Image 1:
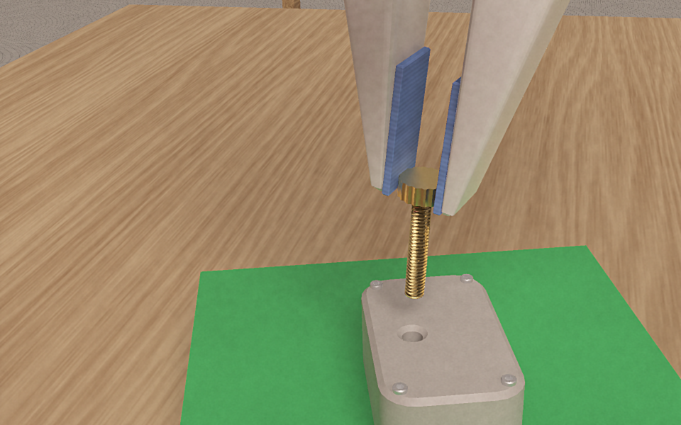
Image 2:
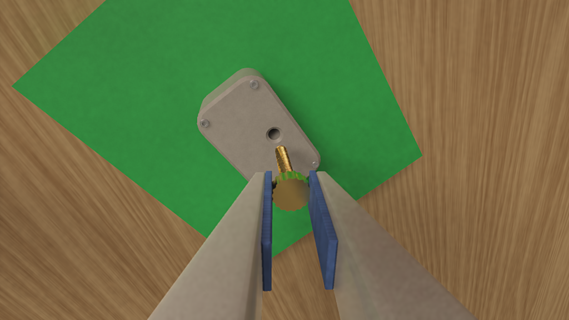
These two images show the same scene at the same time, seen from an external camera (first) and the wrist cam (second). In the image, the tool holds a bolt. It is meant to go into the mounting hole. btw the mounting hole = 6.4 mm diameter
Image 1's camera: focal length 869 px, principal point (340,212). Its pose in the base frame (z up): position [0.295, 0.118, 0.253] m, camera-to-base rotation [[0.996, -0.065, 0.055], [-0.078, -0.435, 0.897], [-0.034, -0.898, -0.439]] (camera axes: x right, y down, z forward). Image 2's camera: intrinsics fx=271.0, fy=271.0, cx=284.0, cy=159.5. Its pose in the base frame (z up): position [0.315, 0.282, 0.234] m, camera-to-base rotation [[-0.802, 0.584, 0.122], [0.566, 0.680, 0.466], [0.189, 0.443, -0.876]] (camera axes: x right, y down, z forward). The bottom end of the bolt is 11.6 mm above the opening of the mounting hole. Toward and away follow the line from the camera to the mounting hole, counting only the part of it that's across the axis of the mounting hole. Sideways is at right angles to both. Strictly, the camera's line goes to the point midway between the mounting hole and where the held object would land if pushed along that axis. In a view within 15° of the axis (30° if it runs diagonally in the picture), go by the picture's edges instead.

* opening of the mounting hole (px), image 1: (412,333)
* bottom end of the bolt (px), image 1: (414,293)
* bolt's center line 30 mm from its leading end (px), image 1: (421,205)
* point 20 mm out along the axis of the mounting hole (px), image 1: (412,275)
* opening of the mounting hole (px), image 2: (274,135)
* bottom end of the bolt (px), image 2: (280,150)
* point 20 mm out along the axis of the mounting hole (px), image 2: (281,151)
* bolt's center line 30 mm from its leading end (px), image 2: (288,182)
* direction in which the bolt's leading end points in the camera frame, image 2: [-0.11, -0.44, 0.89]
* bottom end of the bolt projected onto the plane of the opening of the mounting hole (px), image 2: (277,141)
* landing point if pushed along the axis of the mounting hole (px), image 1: (414,326)
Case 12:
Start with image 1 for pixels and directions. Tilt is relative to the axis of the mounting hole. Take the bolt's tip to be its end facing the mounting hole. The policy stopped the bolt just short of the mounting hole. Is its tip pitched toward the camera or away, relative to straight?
Its tip is pitched away from the camera.
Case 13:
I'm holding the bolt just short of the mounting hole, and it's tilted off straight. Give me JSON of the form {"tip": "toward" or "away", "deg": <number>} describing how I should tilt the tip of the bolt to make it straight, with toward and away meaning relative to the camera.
{"tip": "toward", "deg": 2}
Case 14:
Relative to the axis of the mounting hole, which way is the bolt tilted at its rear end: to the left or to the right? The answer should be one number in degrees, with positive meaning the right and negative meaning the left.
4
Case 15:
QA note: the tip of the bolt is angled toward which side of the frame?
Left
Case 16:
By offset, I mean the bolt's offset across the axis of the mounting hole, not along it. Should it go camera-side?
Yes.
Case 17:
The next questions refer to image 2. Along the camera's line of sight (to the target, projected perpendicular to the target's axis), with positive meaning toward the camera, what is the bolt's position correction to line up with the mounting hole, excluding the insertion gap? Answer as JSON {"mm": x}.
{"mm": 3.8}
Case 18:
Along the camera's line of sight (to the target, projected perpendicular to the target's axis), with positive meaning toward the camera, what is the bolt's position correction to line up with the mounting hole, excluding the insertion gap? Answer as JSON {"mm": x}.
{"mm": 3.8}
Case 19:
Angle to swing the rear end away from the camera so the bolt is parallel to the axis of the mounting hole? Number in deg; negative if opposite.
2
